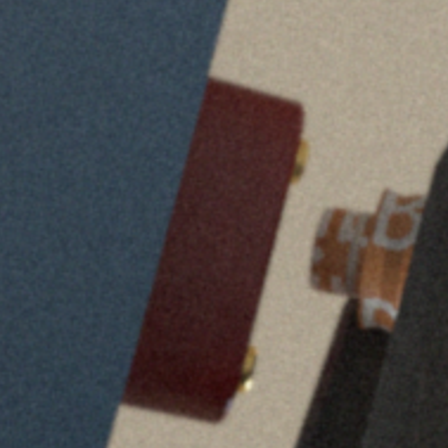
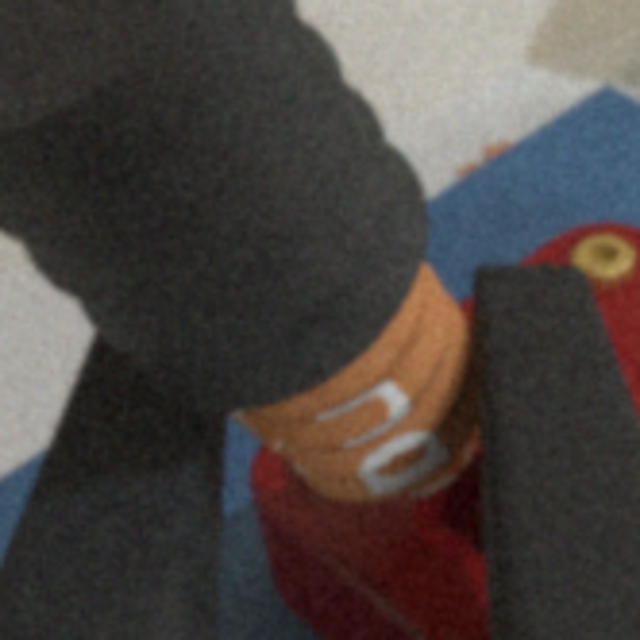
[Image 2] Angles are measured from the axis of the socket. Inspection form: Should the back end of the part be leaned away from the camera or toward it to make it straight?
The back end should be leaned 11° away from the camera.
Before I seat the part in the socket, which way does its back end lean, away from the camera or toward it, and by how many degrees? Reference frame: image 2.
Toward the camera, by 11 degrees.
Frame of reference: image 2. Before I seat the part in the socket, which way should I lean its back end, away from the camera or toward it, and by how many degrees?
Away from the camera, by 11 degrees.
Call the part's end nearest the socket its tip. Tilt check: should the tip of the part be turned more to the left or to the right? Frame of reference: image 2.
left
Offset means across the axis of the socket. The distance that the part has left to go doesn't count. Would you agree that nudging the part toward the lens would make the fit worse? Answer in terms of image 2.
No
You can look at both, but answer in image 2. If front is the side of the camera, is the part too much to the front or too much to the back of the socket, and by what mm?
Too much to the back, 1 mm.
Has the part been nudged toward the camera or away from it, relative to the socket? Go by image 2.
Away from it
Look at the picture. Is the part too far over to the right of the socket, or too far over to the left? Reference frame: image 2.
left
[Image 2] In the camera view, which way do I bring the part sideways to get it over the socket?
To the right
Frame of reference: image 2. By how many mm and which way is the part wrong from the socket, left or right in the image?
3 mm left
